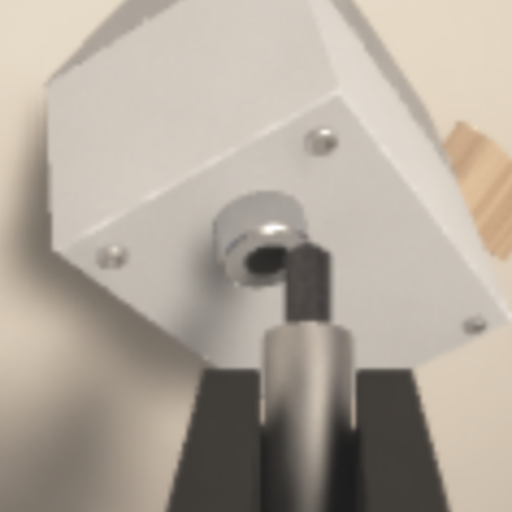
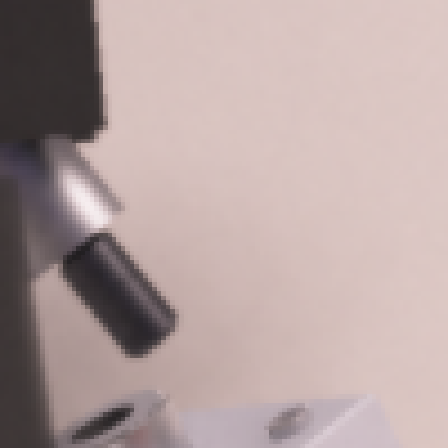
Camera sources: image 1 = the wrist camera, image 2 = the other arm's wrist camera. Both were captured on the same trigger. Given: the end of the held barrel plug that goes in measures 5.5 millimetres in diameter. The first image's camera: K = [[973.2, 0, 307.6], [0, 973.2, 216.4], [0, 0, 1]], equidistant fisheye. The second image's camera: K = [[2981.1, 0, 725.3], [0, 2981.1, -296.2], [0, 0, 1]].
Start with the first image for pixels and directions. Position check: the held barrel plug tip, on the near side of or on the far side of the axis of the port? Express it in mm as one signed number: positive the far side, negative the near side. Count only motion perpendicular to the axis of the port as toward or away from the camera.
-6.3
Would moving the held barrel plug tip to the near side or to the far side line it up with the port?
Far side
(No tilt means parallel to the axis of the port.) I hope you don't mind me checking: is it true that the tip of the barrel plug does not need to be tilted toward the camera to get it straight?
Yes
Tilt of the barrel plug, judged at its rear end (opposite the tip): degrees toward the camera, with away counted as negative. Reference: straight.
-11°
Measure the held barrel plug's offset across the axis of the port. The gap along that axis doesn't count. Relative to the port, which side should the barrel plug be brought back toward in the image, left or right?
Left
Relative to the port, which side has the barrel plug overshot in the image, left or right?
Right
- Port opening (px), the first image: [267, 260]
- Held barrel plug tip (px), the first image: [308, 250]
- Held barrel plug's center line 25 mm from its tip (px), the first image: [308, 459]
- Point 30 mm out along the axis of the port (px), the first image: [319, 473]
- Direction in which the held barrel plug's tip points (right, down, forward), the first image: [0.00, -0.88, 0.47]
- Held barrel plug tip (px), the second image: [159, 343]
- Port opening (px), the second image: [103, 423]
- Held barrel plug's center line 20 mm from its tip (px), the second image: [12, 164]
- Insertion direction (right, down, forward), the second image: [0.40, 0.91, 0.13]
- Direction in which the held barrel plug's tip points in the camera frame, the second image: [0.63, 0.77, 0.00]
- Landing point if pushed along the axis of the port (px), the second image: [183, 394]
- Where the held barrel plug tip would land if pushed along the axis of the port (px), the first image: [299, 218]
